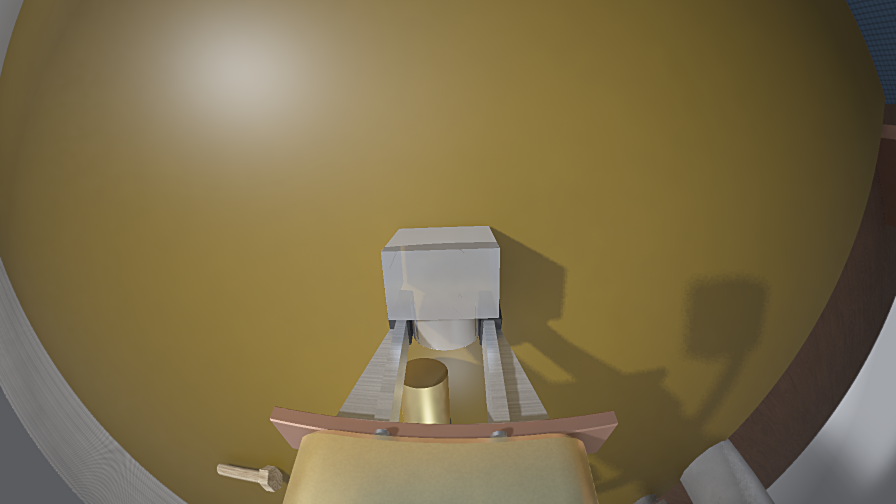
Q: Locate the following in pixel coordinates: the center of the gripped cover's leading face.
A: (446, 332)
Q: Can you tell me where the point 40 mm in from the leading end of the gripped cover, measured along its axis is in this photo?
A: (442, 250)
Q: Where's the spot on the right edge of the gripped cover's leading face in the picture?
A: (478, 330)
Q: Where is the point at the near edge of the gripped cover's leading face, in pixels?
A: (448, 350)
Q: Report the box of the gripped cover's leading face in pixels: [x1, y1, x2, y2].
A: [413, 317, 479, 350]
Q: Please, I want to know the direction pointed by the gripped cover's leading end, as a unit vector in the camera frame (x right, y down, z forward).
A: [0.04, 0.96, 0.26]
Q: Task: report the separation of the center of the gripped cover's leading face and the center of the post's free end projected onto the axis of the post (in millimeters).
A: 23.1 mm
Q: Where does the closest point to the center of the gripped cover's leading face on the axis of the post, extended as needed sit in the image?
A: (418, 333)
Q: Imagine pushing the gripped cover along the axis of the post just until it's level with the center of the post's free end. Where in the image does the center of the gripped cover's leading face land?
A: (448, 371)
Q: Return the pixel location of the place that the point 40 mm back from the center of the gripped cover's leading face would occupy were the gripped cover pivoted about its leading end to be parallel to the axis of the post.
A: (443, 250)
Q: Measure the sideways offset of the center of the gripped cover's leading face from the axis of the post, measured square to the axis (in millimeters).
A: 12.9 mm
